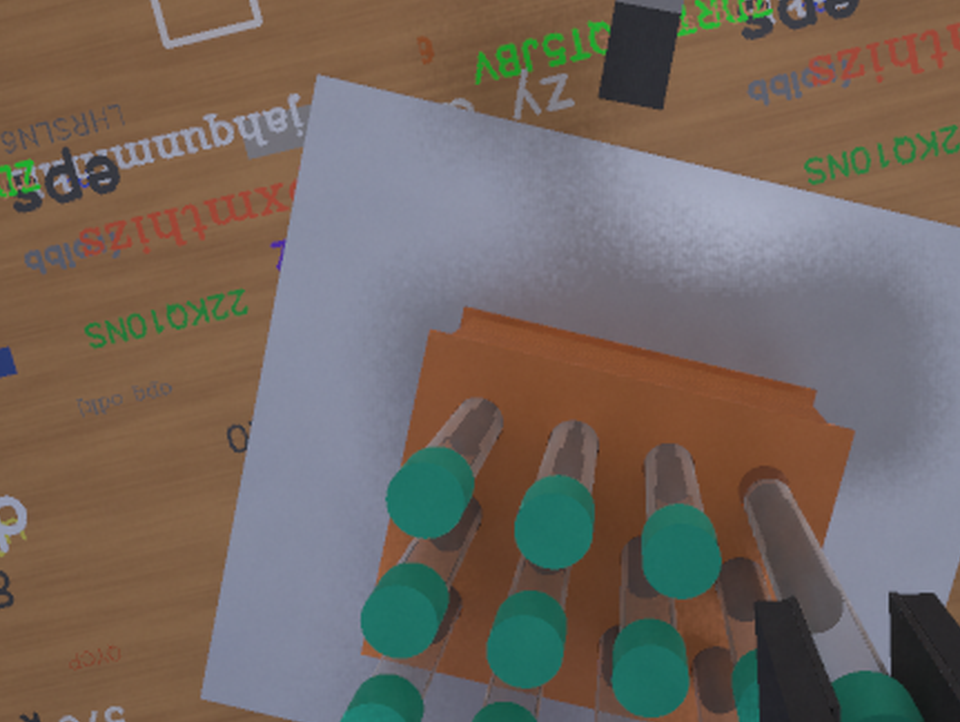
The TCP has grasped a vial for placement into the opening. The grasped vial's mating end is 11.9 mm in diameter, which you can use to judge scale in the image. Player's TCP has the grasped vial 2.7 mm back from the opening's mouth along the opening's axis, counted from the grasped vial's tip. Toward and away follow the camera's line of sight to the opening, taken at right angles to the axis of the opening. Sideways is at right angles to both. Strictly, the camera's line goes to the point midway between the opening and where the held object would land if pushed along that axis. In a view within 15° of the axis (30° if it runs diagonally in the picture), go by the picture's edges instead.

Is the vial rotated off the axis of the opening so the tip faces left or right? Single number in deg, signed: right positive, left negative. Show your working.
Tip at (767,501)
50 mm back along its center line: (807,590)
If it were straight, that would be at (807,590)
The difference has a component of 0.0 px right
At about 5.4 px/mm, that's 0.0 / 5.4 = 0.0 mm
Its tail end leans asin(0.0 / 50) = 0° that way
Final answer: 0
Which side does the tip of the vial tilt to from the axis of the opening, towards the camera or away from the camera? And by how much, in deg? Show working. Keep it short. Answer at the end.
Tip at (767,501)
50 mm back along its center line: (807,590)
If it were straight, that would be at (807,590)
The difference has a component of 0.0 px towards the camera
At about 5.14 px/mm, that's 0.0 / 5.14 = 0.0 mm
Its tail end leans asin(0.0 / 50) = 0° that way
Final answer: 0°
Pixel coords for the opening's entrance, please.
(764,491)
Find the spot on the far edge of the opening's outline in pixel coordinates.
(774,513)
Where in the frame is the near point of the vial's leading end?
(759,481)
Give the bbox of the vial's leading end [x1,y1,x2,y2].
[745, 479, 790, 522]
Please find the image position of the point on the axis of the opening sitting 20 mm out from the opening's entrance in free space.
(777,520)
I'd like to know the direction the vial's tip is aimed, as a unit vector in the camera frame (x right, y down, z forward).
[0.03, -0.13, 0.99]
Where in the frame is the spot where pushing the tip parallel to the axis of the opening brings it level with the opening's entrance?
(766,497)
